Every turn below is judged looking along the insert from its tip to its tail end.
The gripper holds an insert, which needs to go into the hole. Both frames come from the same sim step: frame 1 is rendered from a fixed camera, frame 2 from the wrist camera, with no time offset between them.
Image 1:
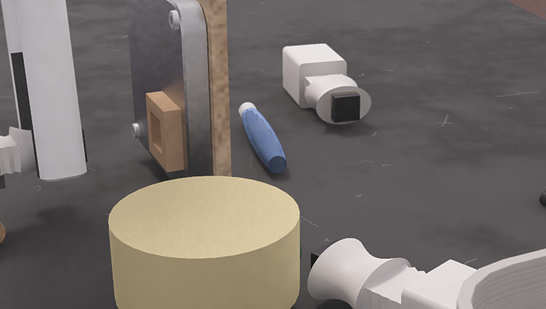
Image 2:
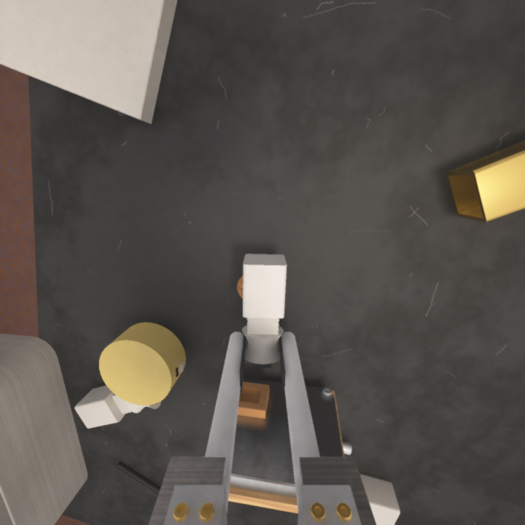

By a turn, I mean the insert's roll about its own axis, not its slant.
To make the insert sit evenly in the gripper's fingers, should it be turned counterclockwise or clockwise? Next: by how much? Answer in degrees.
0°
